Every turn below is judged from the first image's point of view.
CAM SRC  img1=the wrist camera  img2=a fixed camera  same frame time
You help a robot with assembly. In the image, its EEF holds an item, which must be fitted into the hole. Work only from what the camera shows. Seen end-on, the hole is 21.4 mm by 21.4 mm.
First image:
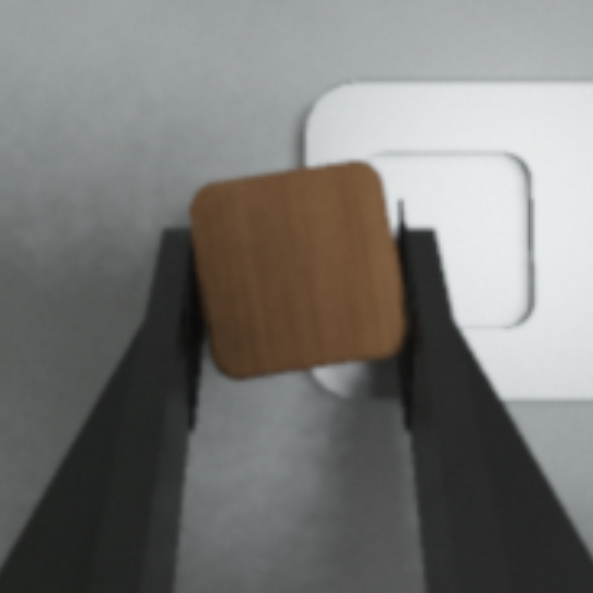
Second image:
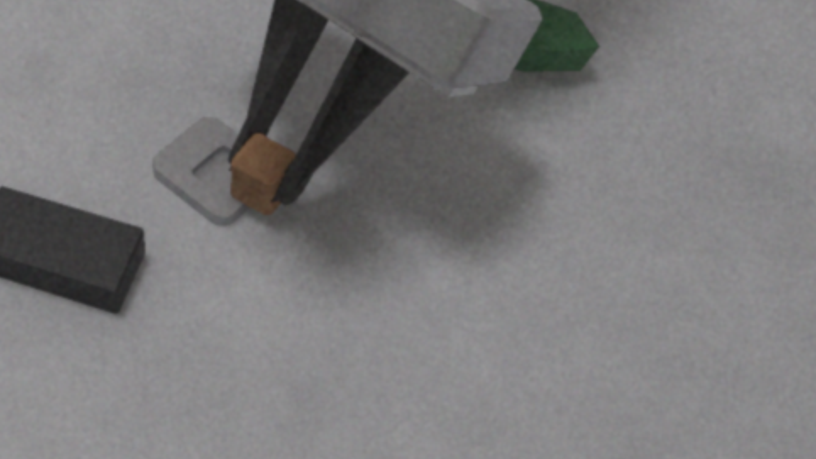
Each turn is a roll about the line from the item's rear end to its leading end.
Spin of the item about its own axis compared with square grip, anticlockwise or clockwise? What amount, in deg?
Anticlockwise, 9°
